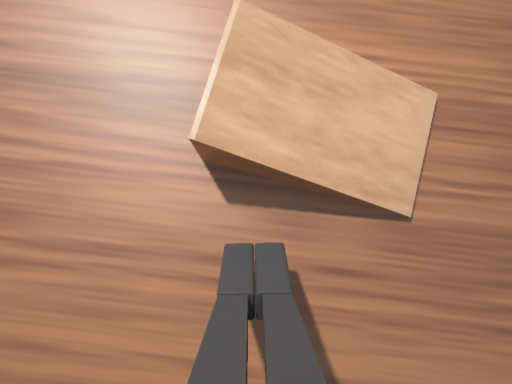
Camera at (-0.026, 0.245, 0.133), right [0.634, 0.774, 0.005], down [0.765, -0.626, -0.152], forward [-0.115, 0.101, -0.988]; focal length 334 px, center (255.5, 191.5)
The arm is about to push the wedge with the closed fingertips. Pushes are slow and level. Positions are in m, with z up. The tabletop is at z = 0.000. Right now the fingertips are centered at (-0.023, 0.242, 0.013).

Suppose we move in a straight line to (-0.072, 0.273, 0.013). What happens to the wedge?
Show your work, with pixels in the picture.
The push goes from (254, 254) to (235, 102).
In the picture, it goes mostly up.
The center of mass is at (295, 111). Projected to the push's height, it's at (296, 107).
The push's line passes left of the center of mass.
Pushing up, left of the center of mass, turns it clockwise.
Answer: It slides, and turns clockwise by about 25° (seen from above).
